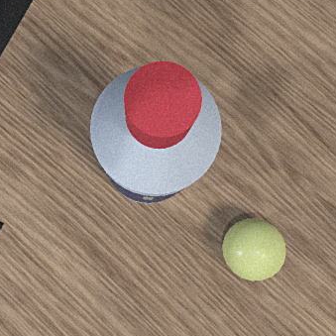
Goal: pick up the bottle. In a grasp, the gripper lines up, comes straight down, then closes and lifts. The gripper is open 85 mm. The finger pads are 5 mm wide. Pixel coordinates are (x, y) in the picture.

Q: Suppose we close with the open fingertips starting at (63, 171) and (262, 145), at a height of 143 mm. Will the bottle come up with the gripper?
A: No
